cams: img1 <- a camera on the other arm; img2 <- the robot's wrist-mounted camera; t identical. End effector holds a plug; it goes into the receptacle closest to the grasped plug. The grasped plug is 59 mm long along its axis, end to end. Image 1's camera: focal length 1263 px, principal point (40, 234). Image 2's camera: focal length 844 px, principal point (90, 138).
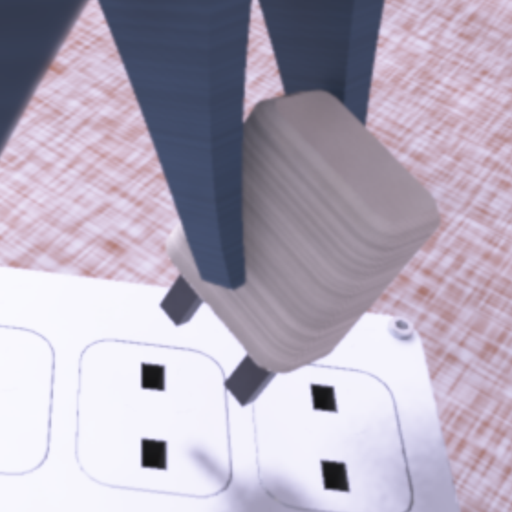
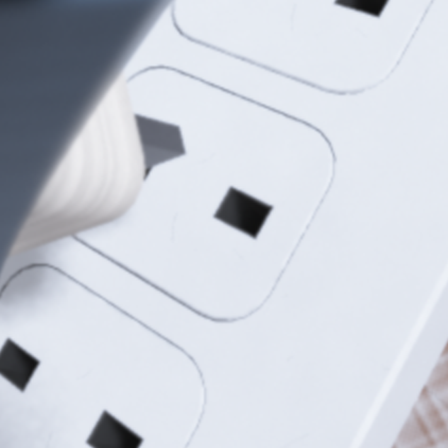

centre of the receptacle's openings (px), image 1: (153, 414)
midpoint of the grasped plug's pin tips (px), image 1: (204, 354)
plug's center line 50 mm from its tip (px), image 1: (328, 188)
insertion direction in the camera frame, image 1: [-0.12, 0.73, 0.67]
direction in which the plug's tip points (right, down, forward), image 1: [-0.37, 0.67, 0.64]
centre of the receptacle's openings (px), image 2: (186, 183)
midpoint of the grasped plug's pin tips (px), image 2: (99, 173)
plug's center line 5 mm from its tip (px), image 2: (78, 169)
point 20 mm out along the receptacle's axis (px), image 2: (134, 139)
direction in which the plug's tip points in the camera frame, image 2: [0.58, 0.12, 0.81]
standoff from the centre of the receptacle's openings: 2.2 cm
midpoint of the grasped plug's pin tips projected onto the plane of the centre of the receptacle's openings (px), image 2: (161, 217)
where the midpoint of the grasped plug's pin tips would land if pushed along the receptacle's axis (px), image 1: (183, 421)
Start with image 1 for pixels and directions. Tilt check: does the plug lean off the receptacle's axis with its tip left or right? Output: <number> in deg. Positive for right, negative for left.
-15
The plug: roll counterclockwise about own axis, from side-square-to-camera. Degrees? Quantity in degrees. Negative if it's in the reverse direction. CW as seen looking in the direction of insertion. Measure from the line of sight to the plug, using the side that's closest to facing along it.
-21
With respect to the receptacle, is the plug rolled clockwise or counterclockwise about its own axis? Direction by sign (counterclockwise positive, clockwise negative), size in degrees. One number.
+41
